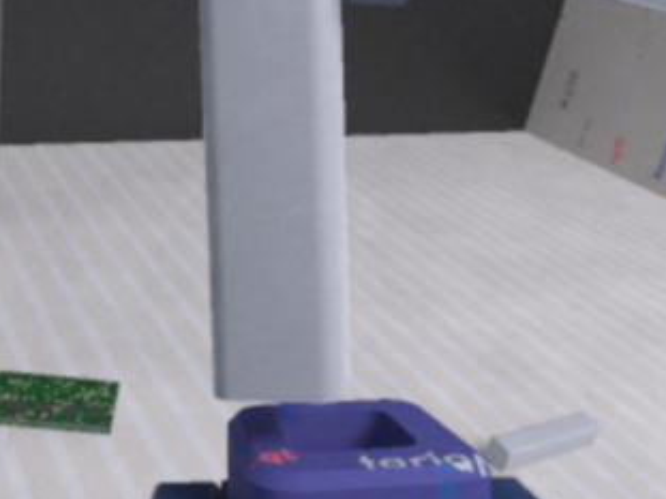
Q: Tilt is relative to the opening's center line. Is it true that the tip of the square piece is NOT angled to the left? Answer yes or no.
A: yes
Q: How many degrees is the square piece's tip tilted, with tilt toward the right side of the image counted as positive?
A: 2°
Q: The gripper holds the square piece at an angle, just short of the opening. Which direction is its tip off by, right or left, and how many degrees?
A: Right, 2 degrees
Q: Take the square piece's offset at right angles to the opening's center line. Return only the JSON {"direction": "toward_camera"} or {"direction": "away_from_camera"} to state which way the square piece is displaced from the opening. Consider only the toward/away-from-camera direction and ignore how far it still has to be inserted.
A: {"direction": "toward_camera"}
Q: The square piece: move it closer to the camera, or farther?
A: Farther
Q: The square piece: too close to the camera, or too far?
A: Too close
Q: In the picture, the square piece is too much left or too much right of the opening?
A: Too much left
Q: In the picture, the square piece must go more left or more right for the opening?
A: More right
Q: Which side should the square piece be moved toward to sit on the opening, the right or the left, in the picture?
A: right
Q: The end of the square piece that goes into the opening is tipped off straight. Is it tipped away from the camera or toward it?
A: away
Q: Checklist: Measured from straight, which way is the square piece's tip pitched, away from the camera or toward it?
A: The tip is pitched 2° away from the camera.
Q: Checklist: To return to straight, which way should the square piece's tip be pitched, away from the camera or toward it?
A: The tip should be pitched 2° toward the camera.
